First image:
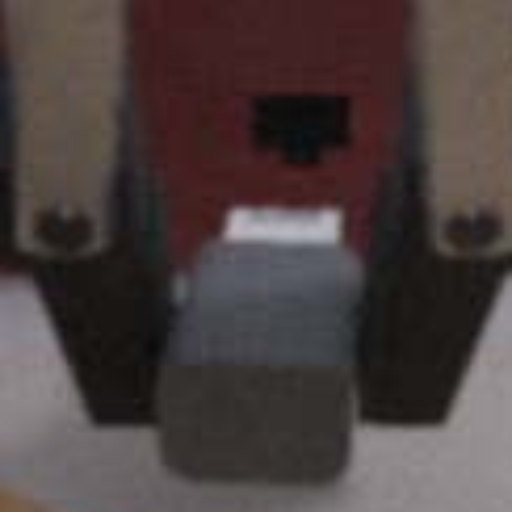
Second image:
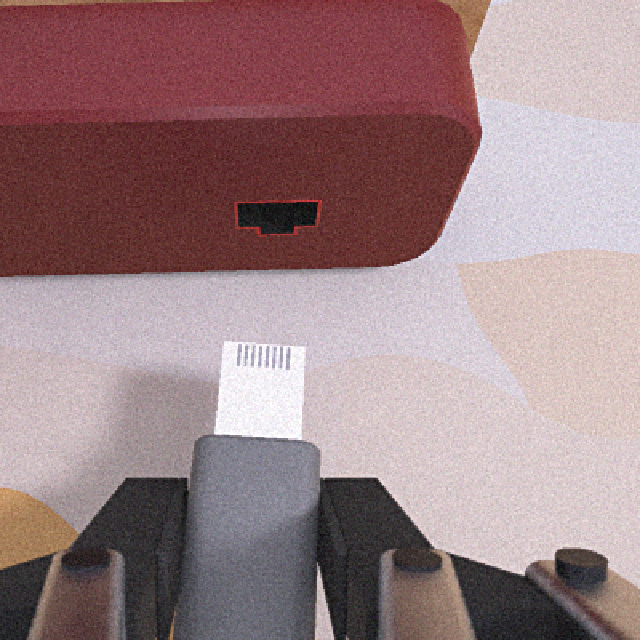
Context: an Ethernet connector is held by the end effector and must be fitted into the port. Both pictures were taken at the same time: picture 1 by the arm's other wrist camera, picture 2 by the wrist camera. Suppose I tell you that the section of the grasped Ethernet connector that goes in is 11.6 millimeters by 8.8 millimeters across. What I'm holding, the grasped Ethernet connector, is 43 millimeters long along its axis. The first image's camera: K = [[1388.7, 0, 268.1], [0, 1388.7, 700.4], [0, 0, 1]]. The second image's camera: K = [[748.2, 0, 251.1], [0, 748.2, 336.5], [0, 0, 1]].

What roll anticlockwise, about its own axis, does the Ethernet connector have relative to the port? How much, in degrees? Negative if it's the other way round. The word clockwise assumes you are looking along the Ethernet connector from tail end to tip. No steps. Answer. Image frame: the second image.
-1
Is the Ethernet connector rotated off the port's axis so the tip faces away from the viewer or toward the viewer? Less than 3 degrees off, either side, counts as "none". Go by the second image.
Away
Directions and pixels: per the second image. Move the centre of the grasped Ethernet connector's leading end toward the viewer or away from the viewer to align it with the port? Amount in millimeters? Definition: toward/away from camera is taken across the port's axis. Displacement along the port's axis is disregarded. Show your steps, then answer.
The second image: tip at [264, 352], port at [277, 214]
The first image: tip at [285, 240], port at [301, 122]
Let g be the gap along the axis, d the offset away from the second image's camera, and s the offset to the right in the second image
s ≈ -2.7 mm
In the second image it looks 19.9 mm out along the axis: 0.85 g + 0.52 d + 0.01 s = 19.9
In the first image it looks 11.7 mm out along the axis: 0.37 g + 0.93 d + 0.07 s = 11.7
Solving: g = 20.6 mm, d = 4.6 mm
So: 4.6 mm toward
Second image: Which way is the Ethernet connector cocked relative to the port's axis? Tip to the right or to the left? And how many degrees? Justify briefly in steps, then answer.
Tip at [264, 352]
30 mm back along its center line: [249, 562]
If it were straight, that would be at [270, 565]
The difference has a component of 20.1 px to the left
At about 7.7 px/mm, that's 20.1 / 7.7 = 2.6 mm
Its tail end leans asin(2.6 / 30) = 5° that way, so its tip points to the right
So: 5 degrees right
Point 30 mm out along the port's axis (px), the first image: [312, 239]
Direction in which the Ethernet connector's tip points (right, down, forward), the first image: [0.07, -0.63, 0.78]
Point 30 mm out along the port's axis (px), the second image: [284, 405]
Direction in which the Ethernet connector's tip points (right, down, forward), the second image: [0.07, -0.88, 0.46]
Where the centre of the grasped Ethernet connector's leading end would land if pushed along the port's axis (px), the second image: [260, 230]
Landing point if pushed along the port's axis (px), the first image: [280, 161]
